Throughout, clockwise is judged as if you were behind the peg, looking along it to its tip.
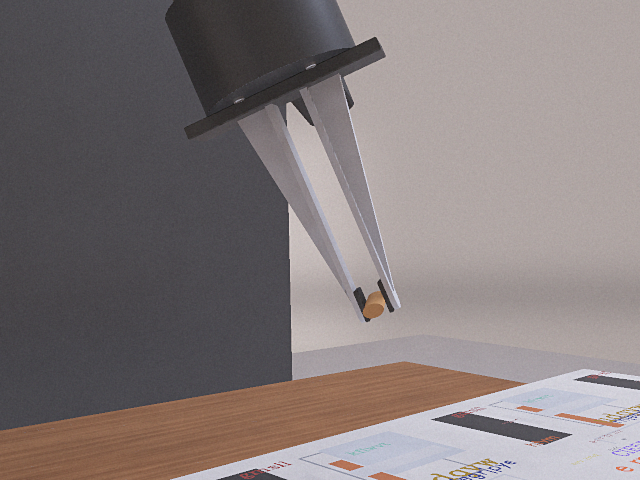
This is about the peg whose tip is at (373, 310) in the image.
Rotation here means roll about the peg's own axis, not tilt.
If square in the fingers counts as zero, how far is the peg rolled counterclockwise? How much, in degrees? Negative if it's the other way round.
5.7
